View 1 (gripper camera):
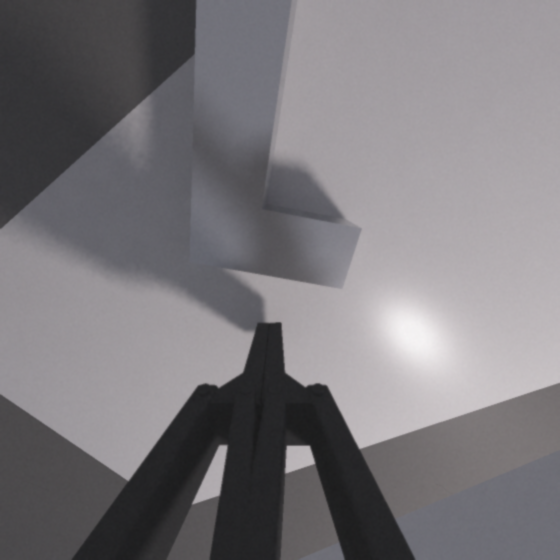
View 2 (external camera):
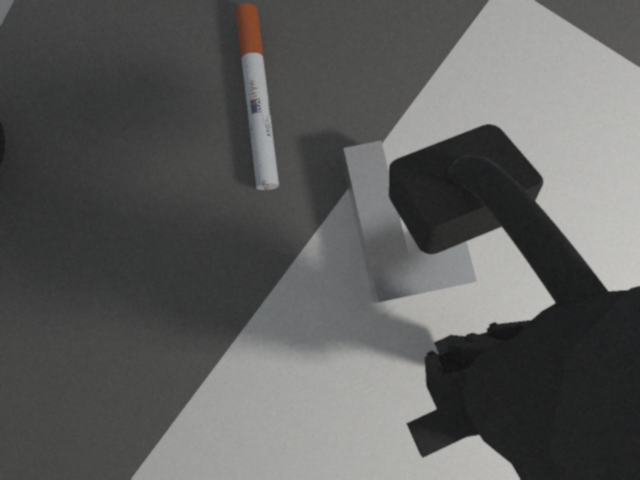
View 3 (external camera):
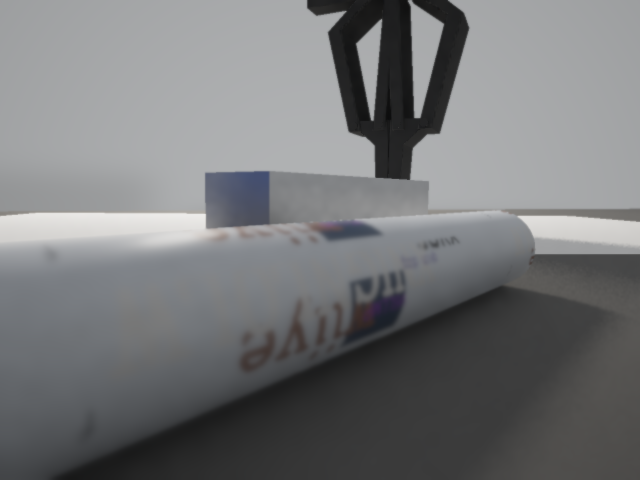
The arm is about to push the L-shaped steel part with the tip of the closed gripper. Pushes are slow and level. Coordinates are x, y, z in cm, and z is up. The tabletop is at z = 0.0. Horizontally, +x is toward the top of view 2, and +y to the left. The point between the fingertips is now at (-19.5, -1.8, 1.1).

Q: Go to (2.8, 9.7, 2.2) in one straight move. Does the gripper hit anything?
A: Yes
